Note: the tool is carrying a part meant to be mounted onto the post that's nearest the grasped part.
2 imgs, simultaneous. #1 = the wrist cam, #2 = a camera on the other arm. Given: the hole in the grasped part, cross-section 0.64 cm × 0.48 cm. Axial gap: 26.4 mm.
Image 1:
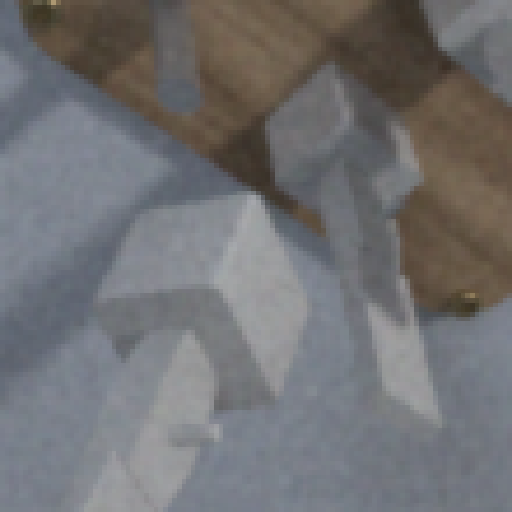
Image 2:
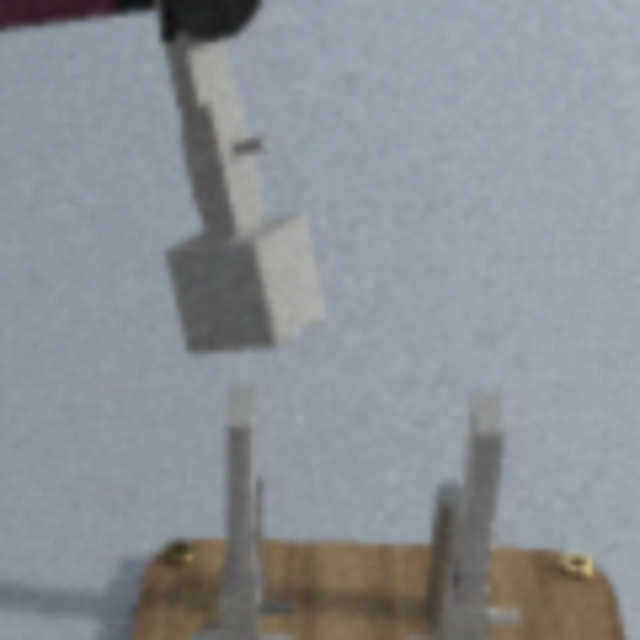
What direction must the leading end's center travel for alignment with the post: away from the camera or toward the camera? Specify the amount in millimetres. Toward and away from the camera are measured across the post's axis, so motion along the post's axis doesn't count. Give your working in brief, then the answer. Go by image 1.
Image 1: leading end at (225, 260), post at (179, 96)
Image 2: leading end at (257, 334), post at (249, 486)
Let g be the gap along the axis, d the offset away from image 1's camera, and s the offset to the right in image 1
s ≈ 3.0 mm
In image 1 it looks 16.5 mm out along the axis: 0.57 g + 0.82 d - 0.01 s = 16.5
In image 2 it looks 19.9 mm out along the axis: 0.83 g - 0.39 d - 0.4 s = 19.9
Solving: g = 26.3 mm, d = 1.9 mm
Final answer: toward, 1.9 mm
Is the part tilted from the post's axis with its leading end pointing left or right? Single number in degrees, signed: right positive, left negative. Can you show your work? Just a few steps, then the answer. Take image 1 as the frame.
Leading end at (225, 260)
30 mm back along its center line: (123, 490)
If it were straight, that would be at (249, 503)
The difference has a component of 124.9 px left
At about 11.99 px/mm, that's 124.9 / 11.99 = 10.4 mm
Its tail end leans asin(10.4 / 30) = 20° that way, so its leading end points right
Final answer: +20
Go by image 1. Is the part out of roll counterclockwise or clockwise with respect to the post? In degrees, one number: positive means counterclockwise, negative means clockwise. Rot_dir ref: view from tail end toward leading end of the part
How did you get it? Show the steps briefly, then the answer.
Across its leading end, its midline runs from (166, 269) to (286, 250)
Matched to the post, that would run from (182, 288) to (271, 230)
So it's rolled about 23° clockwise
Final answer: -23
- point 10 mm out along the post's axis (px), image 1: (184, 149)
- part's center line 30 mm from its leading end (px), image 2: (207, 101)
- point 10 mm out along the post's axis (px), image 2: (250, 426)
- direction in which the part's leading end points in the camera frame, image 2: [0.21, 0.91, 0.37]
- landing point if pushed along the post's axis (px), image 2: (255, 500)
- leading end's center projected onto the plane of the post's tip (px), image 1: (206, 106)
